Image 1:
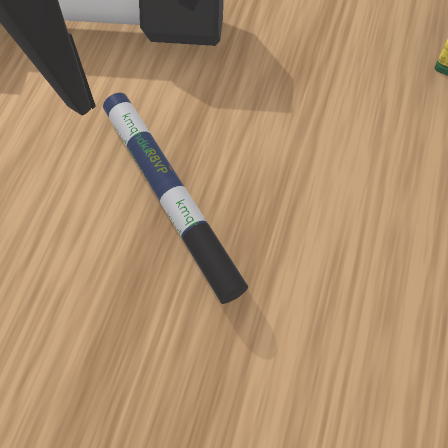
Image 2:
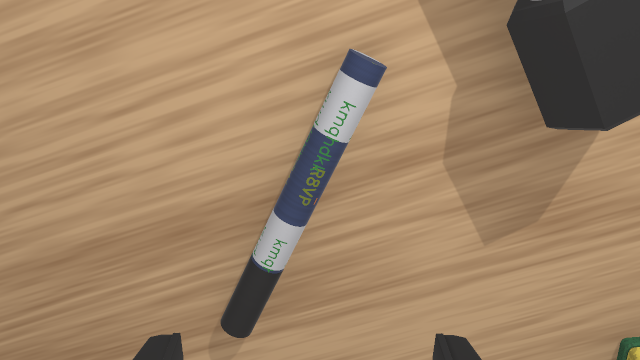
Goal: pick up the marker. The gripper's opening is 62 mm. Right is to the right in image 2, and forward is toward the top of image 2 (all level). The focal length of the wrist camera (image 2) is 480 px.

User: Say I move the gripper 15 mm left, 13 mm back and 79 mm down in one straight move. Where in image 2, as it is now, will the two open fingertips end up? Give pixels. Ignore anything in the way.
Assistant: (198, 231) and (350, 232)

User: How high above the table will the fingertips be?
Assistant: 22 mm

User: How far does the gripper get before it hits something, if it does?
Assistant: All the way

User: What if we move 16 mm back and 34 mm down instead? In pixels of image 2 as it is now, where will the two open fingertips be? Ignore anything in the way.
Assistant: (212, 309) and (403, 310)

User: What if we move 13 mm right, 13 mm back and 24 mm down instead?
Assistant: (249, 320) and (453, 321)

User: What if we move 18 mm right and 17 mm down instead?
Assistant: (260, 300) and (481, 301)

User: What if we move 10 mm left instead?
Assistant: (140, 345) and (392, 345)

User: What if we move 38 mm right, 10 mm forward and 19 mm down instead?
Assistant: (335, 265) and (559, 266)

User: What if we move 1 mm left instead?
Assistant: (176, 345) and (427, 346)

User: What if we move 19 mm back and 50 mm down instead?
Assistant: (223, 286) and (396, 286)
